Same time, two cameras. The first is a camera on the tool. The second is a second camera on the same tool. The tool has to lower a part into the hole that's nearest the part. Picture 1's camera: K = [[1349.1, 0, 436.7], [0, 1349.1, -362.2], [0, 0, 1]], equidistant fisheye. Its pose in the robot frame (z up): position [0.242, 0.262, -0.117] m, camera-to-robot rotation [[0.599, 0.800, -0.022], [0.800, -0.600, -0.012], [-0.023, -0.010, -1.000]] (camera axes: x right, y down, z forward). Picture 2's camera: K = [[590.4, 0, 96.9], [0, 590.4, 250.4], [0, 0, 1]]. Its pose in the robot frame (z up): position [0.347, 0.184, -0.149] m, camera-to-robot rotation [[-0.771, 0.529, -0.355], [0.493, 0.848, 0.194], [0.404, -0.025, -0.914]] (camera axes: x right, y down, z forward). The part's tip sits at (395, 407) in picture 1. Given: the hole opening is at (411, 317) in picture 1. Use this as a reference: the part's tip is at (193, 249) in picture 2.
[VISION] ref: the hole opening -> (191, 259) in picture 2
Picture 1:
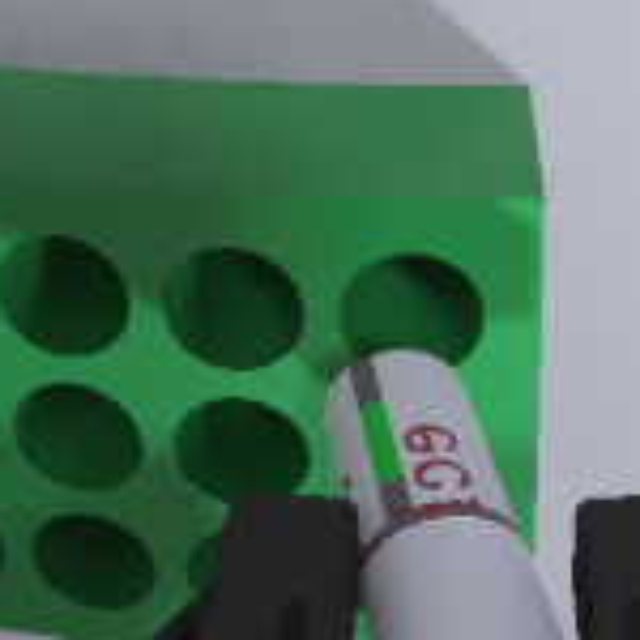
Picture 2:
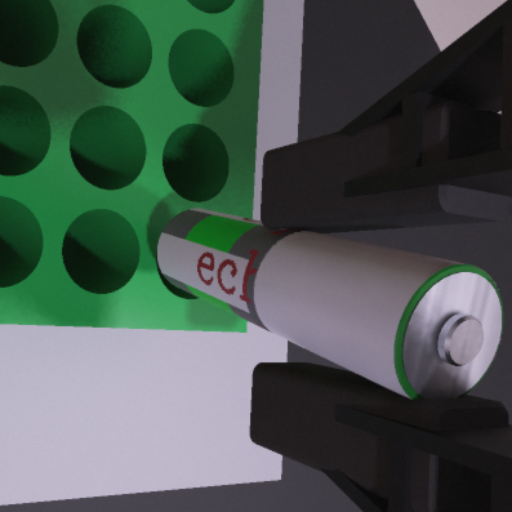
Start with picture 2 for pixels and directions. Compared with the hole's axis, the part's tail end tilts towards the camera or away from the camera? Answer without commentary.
towards
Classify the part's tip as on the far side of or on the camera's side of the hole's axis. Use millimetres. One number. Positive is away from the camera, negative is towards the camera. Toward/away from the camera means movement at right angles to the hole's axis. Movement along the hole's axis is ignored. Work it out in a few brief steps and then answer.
Picture 2: tip at (193, 249), hole at (191, 259)
Picture 1: tip at (395, 407), hole at (411, 317)
Let g be the gap along the axis, d the offset away from picture 2's camera, and s the offset downward in picture 2
s ≈ -1.9 mm
In picture 2 it looks 0.4 mm out along the axis: 0.54 g + 0.84 d + 0.01 s = 0.4
In picture 1 it looks 9.5 mm out along the axis: 0.47 g - 0.86 d - 0.17 s = 9.5
Solving: g = 9.4 mm, d = -5.5 mm
Final answer: -5.5
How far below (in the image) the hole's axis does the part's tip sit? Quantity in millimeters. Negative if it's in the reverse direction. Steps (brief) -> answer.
Tip at (193, 249), hole at (191, 259)
Gap along the axis ≈ 9.3 mm
Pushed straight in, it lands at (165, 250)
Its miss has a component of 9.9 px up in the image
Scale that way ≈ 5.26 px/mm
Offset = 9.9 / 5.26 = 1.9 mm
Final answer: -1.9
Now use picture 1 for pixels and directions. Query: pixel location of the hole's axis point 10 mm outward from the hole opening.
(407, 363)
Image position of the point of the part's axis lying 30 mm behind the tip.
(452, 597)
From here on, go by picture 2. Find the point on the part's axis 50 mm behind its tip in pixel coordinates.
(454, 337)
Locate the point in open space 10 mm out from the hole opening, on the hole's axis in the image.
(222, 258)
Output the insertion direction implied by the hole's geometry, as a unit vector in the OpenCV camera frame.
[-0.40, 0.03, 0.91]
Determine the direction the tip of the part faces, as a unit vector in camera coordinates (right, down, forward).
[-0.35, -0.17, 0.92]
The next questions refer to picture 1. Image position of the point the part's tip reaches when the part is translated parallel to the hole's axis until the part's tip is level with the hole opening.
(399, 362)
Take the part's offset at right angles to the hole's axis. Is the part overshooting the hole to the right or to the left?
left
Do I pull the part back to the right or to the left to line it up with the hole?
right
